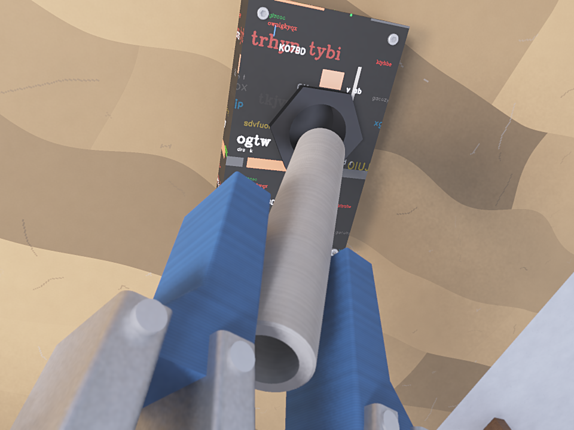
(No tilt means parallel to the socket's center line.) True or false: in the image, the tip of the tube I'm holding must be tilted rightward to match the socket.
False

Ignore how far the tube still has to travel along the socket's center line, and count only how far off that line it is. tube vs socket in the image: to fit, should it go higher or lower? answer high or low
high

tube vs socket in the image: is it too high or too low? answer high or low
low

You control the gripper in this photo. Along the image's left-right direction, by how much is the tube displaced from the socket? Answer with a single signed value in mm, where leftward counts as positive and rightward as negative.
+2.4 mm

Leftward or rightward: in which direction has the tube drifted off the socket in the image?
Leftward

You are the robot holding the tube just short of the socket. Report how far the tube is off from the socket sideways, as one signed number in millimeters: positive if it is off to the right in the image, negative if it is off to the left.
-2.4 mm

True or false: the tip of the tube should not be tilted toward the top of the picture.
True
